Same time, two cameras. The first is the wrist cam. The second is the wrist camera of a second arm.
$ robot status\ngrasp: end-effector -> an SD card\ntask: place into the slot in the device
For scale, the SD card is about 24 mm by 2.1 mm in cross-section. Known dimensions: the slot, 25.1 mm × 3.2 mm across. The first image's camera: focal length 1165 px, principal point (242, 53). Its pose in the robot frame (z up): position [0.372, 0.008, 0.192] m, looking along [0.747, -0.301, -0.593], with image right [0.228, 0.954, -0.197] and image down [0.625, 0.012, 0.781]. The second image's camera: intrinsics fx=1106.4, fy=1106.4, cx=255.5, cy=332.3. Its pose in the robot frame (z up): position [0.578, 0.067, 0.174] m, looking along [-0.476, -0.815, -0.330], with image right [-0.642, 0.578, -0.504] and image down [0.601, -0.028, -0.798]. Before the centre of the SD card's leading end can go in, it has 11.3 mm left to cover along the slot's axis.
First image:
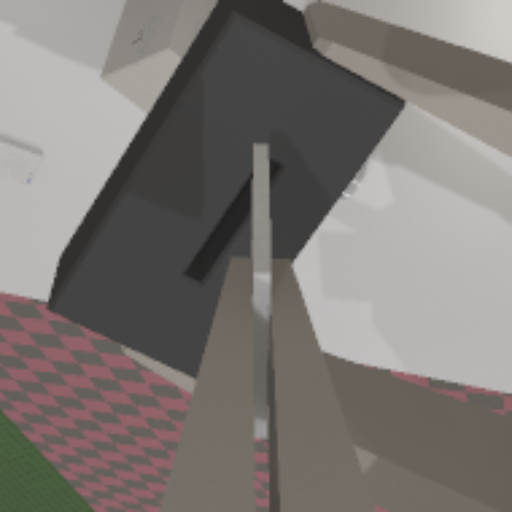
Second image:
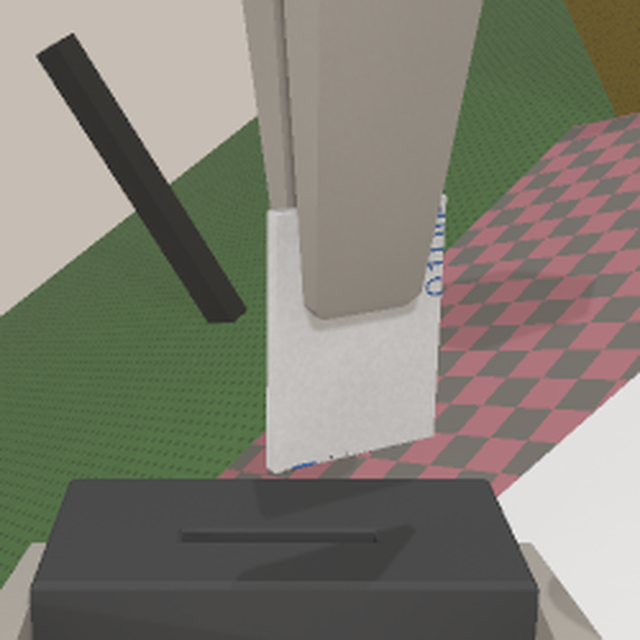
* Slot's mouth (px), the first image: (231, 222)
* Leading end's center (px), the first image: (259, 216)
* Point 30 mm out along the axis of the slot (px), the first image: (228, 345)
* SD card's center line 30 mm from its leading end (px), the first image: (259, 348)
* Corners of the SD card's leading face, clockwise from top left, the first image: (253, 142), (268, 143), (264, 286), (250, 285)
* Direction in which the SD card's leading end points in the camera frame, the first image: [0.01, -0.40, 0.91]
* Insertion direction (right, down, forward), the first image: [0.01, -0.41, 0.91]
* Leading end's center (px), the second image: (352, 452)
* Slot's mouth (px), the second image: (279, 534)
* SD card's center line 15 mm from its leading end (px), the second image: (356, 339)
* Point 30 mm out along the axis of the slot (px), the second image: (280, 312)
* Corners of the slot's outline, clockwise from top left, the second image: (183, 529), (375, 529), (377, 540), (181, 540)
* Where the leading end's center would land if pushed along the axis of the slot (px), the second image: (350, 532)
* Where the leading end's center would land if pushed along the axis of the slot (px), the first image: (258, 176)
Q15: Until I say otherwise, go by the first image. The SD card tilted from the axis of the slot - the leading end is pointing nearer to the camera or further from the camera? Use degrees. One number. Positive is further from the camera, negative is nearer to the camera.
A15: 0
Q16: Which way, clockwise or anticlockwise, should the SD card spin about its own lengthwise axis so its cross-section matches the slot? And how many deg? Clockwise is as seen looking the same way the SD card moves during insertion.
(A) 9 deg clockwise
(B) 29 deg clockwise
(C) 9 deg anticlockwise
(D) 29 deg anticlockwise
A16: B
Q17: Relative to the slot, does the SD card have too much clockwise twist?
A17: No.
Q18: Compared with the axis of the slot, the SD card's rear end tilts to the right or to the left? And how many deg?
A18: 0 deg
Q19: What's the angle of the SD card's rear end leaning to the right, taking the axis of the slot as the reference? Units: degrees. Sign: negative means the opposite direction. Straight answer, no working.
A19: 0
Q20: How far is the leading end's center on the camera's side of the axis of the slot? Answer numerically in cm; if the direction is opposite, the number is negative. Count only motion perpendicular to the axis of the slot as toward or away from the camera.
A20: 0.83
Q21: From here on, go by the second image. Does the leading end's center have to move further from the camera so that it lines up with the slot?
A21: No
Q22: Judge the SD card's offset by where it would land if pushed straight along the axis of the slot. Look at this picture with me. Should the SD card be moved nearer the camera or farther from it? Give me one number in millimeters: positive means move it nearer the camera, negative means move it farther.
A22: +1.1 mm
